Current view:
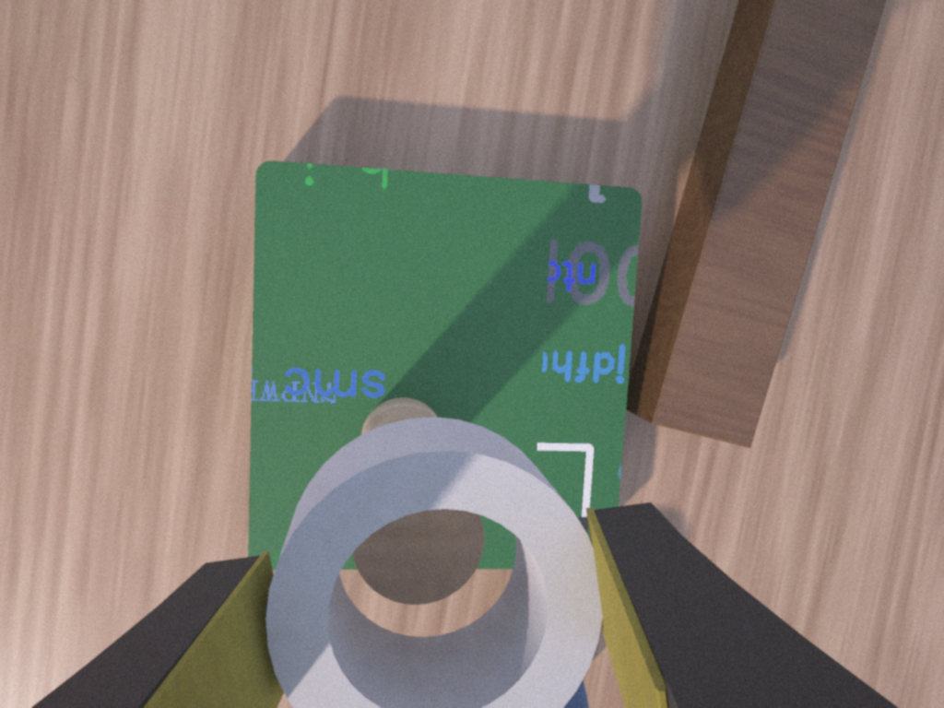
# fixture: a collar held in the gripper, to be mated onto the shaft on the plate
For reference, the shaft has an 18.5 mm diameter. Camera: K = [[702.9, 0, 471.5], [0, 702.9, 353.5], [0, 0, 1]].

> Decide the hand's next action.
It's lined up and straight, so push it straight on.
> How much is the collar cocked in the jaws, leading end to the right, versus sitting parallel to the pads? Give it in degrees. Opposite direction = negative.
-9
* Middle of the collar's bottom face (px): (428, 551)
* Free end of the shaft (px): (418, 541)
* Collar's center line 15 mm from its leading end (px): (437, 603)
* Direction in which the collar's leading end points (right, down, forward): [-0.13, -0.11, 0.98]
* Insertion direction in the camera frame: [-0.13, -0.11, 0.98]
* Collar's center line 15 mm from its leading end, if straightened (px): (437, 603)
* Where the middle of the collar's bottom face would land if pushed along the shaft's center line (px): (426, 540)
